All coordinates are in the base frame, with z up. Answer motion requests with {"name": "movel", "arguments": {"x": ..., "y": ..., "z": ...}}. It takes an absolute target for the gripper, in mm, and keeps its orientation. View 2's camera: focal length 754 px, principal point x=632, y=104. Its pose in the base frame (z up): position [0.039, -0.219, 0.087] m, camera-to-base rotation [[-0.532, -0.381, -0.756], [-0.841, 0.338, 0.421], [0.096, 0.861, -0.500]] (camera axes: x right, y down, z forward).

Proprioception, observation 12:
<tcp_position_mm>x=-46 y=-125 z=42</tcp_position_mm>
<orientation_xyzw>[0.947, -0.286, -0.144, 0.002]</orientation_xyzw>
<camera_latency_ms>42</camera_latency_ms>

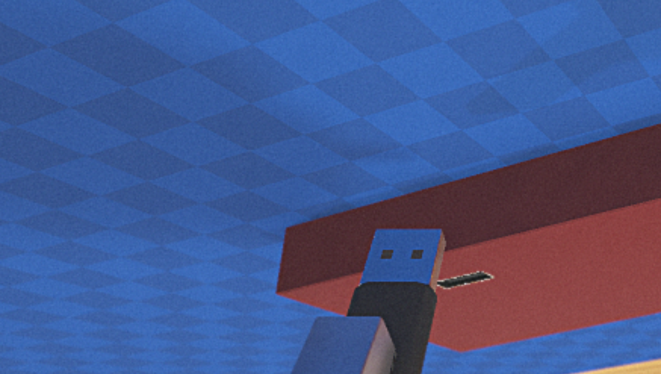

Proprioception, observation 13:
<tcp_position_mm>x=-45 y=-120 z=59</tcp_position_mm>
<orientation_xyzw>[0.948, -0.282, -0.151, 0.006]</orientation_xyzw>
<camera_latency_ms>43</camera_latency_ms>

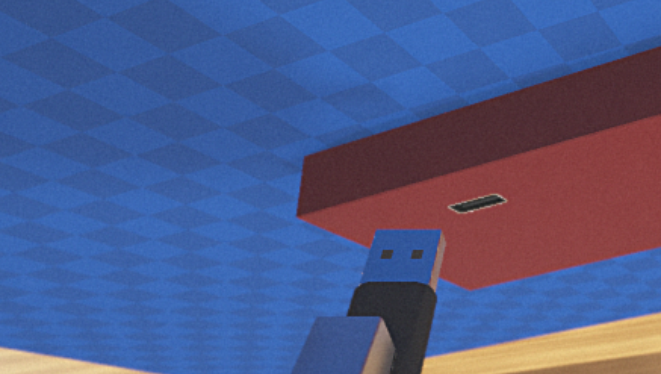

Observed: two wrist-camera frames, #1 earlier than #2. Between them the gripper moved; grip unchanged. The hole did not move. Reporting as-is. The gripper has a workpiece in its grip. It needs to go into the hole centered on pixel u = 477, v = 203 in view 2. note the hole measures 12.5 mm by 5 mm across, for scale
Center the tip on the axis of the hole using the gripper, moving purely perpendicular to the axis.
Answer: {"name": "movel", "arguments": {"x": -75, "y": -108, "z": 59}}

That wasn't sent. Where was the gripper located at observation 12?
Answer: x=-46 y=-125 z=42

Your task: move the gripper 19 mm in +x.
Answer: {"name": "movel", "arguments": {"x": -26, "y": -120, "z": 59}}

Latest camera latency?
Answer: 43 ms
